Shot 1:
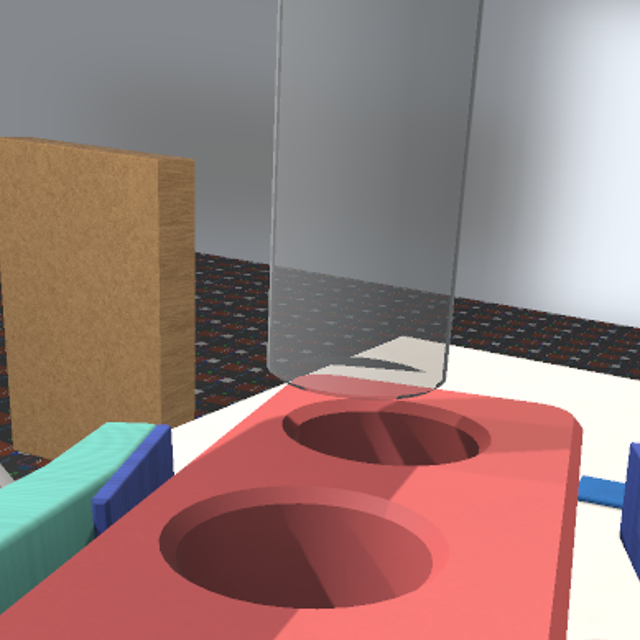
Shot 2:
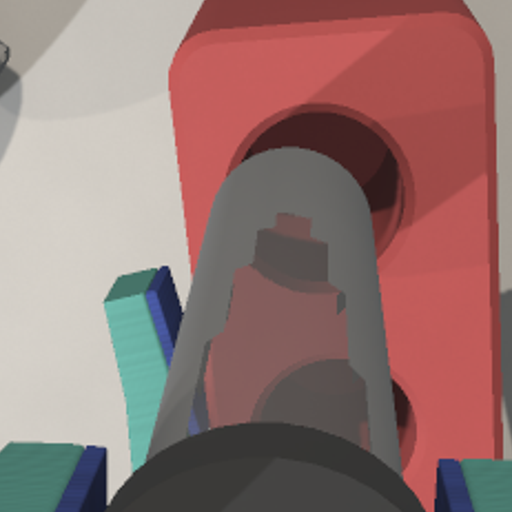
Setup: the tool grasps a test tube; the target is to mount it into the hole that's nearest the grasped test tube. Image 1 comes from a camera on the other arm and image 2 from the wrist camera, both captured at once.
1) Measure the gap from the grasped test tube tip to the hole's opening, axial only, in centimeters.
0.8
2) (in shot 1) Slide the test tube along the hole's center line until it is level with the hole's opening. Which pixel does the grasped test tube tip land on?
(353, 428)
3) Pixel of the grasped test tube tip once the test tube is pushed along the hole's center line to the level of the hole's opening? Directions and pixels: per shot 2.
(291, 215)
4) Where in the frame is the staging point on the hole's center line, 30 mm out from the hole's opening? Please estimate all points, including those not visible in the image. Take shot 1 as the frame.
(402, 236)
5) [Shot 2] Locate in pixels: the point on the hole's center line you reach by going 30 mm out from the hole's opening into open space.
(319, 249)
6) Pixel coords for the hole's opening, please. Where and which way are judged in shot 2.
(319, 201)
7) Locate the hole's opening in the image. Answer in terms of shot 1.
(387, 429)
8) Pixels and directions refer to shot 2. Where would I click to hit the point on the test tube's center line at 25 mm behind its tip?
(287, 271)
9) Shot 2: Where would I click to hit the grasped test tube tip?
(290, 228)
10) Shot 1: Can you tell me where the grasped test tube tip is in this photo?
(357, 376)
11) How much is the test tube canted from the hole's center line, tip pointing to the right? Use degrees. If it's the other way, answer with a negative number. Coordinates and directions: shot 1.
0.0
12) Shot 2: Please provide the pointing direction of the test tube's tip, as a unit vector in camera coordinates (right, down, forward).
[-0.01, -0.46, 0.89]
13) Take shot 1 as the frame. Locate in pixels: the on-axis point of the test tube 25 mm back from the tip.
(368, 209)
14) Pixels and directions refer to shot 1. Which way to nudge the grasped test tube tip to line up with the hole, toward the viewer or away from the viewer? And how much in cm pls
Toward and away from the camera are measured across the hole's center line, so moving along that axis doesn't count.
0.1 cm away
